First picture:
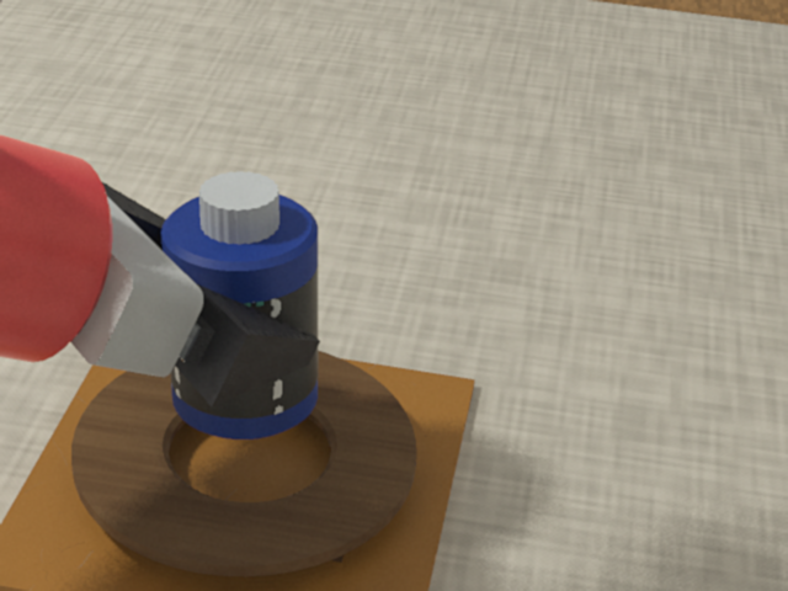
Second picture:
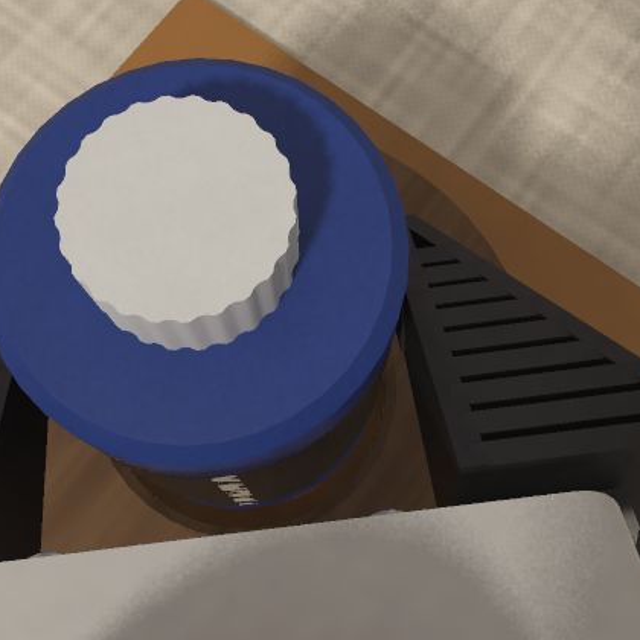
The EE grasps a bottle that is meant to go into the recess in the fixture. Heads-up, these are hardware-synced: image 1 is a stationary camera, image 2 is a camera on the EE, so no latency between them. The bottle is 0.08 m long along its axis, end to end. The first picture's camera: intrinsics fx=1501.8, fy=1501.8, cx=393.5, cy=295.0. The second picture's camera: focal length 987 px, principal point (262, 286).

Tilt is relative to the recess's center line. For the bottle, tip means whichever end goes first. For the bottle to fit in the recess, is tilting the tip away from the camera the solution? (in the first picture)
Yes
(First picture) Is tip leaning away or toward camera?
toward
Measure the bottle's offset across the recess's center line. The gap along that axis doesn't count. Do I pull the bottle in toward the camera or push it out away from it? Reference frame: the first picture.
Push it out away from the camera, 0.6 mm.
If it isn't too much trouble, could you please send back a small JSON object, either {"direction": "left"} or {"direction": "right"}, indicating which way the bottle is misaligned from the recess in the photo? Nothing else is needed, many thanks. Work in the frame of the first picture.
{"direction": "left"}
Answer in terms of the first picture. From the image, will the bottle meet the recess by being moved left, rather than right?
No
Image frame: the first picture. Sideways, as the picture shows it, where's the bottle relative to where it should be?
Too far left
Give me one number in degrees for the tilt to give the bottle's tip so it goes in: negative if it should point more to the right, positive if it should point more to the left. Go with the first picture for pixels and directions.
+2°
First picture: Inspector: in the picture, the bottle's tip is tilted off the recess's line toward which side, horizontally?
Right
